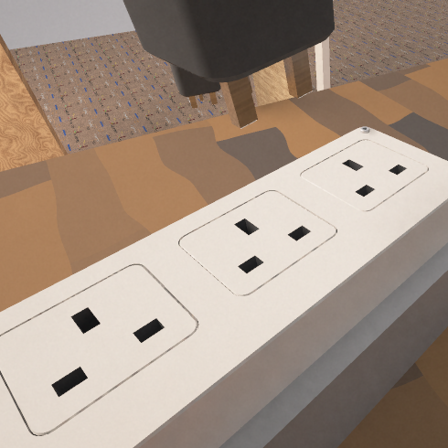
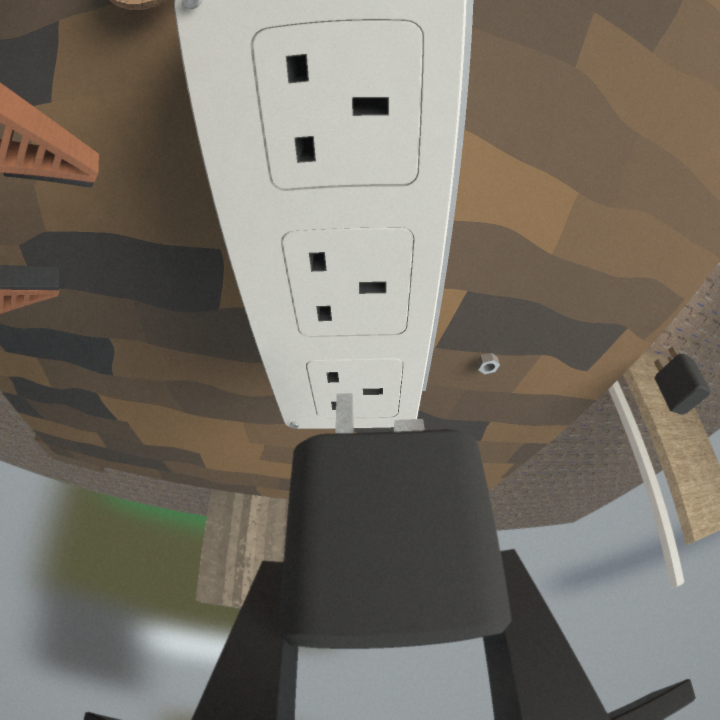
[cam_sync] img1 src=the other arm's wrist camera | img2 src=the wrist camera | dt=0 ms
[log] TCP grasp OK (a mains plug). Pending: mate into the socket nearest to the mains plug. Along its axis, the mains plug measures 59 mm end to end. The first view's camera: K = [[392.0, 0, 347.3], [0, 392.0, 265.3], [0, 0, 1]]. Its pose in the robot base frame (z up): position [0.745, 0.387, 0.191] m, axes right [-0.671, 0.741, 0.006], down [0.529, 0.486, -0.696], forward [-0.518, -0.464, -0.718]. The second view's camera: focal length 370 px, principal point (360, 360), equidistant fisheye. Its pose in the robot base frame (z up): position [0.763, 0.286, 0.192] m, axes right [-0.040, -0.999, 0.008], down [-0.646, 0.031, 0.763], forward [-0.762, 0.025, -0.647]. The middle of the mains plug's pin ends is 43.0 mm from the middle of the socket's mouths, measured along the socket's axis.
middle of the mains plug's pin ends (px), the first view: (255, 99)
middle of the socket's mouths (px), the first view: (259, 235)
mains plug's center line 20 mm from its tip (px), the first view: (237, 28)
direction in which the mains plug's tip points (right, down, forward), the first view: [0.06, 0.65, 0.75]
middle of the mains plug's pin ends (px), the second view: (381, 423)
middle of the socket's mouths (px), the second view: (349, 288)
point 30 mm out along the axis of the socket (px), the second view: (348, 357)
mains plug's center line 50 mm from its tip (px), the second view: (391, 606)
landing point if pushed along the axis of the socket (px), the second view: (376, 317)
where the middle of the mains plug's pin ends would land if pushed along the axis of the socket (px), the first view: (273, 208)
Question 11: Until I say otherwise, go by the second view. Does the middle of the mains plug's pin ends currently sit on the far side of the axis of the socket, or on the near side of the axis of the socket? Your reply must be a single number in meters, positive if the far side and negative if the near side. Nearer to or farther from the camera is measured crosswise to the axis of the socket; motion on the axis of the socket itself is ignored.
+0.0135
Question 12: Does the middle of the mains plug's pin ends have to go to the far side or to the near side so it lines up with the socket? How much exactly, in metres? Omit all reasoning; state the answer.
near side, 0.0135 m
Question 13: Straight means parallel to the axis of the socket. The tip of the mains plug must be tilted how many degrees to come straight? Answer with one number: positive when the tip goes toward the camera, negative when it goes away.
+4.9°
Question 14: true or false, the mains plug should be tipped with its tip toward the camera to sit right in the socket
true
